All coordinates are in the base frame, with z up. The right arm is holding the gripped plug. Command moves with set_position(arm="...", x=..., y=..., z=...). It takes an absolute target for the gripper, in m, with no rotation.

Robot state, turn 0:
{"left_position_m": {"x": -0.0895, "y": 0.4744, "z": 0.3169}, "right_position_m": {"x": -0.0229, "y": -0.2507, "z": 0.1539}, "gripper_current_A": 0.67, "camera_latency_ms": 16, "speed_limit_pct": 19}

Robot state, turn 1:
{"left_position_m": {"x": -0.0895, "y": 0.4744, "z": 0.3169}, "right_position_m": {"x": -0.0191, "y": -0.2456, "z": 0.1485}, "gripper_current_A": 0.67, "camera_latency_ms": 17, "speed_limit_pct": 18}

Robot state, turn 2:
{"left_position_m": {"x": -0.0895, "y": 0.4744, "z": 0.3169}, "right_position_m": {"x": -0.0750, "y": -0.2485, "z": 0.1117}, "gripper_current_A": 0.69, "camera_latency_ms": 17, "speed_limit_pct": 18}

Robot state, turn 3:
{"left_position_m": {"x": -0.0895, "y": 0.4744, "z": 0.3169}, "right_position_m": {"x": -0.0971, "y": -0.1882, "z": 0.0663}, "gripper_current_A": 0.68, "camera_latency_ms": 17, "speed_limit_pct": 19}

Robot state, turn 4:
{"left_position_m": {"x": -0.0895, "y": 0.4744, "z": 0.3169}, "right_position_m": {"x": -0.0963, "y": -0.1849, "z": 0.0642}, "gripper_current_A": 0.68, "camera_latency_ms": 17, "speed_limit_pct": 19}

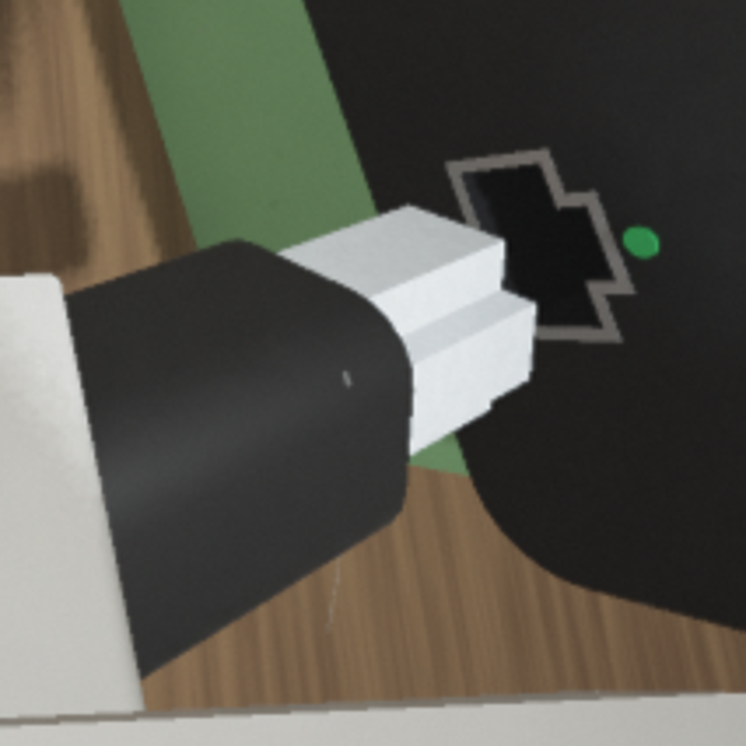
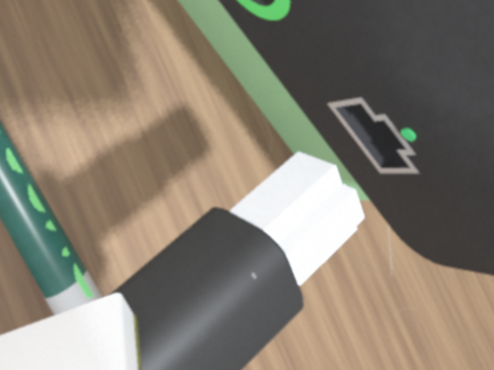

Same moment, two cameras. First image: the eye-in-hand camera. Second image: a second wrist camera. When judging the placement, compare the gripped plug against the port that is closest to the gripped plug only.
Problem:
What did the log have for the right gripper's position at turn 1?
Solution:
{"x": -0.0191, "y": -0.2456, "z": 0.1485}
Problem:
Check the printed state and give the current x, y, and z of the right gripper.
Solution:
{"x": -0.0963, "y": -0.1849, "z": 0.0642}
